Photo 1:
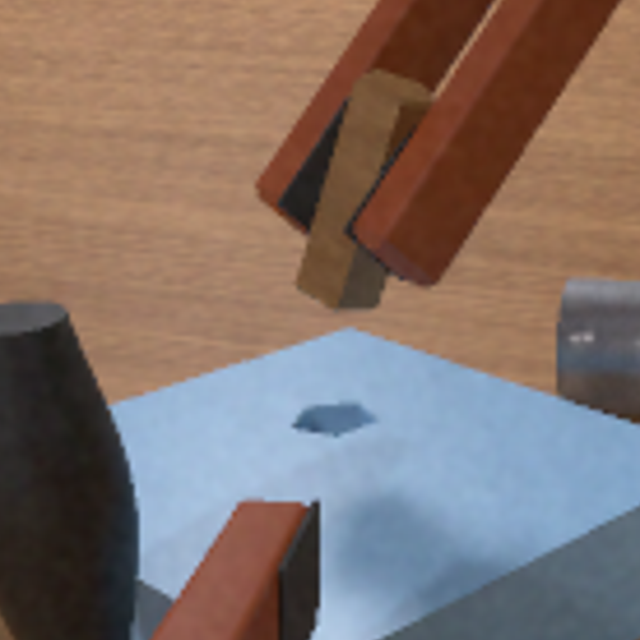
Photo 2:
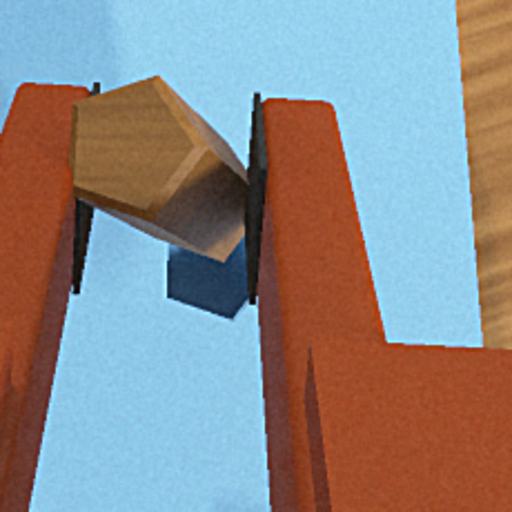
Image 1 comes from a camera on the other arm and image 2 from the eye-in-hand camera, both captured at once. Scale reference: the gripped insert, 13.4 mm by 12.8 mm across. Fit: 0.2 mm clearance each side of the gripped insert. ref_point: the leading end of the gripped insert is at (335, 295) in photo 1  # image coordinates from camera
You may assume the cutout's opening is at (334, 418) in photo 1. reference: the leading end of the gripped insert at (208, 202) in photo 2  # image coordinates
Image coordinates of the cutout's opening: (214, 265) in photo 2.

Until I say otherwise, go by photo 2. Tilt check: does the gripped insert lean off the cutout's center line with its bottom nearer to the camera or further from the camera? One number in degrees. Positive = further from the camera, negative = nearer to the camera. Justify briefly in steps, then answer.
Bottom at (208, 202)
30 mm back along its center line: (143, 156)
If it were straight, that would be at (244, 92)
The difference has a component of 85.5 px nearer to the camera
At about 9.79 px/mm, that's 85.5 / 9.79 = 8.7 mm
Its back end leans asin(8.7 / 30) = 17° that way, so its bottom points further from the camera
=> 17
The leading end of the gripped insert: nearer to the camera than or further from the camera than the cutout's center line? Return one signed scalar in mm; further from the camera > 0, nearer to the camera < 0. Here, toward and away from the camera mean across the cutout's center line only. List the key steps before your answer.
Photo 2: bottom at (208, 202), cutout at (214, 265)
Photo 1: bottom at (335, 295), cutout at (334, 418)
Let g be the gap along the axis, d the offset away from photo 2's camera, and s the offset to the right in photo 2
s ≈ -3.2 mm
In photo 2 it looks 6.2 mm out along the axis: 0.33 g + 0.94 d + 0.02 s = 6.2
In photo 1 it looks 19.6 mm out along the axis: 0.92 g - 0.12 d + 0.37 s = 19.6
Solving: g = 22.4 mm, d = -1.2 mm
=> -1.2
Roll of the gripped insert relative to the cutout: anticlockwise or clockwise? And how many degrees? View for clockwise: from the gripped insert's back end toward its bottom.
3 degrees clockwise
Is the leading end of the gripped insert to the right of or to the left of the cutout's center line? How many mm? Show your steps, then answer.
Bottom at (208, 202), cutout at (214, 265)
Gap along the axis ≈ 22.3 mm
Pushed straight in, it lands at (187, 264)
Its miss has a component of 25.5 px to the left
Scale that way ≈ 7.96 px/mm
Offset = 25.5 / 7.96 = 3.2 mm
=> 3.2 mm left
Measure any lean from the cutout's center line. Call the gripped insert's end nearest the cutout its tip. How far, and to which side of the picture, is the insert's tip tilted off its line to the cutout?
13° to the right
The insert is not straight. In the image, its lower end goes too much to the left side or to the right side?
right
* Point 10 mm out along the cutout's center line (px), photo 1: (329, 363)
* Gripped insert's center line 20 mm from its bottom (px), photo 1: (370, 182)
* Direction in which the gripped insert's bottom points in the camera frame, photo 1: [-0.36, 0.81, 0.46]
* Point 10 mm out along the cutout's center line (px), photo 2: (224, 239)
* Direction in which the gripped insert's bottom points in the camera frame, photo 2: [0.17, 0.22, 0.96]
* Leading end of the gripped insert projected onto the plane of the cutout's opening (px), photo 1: (347, 423)
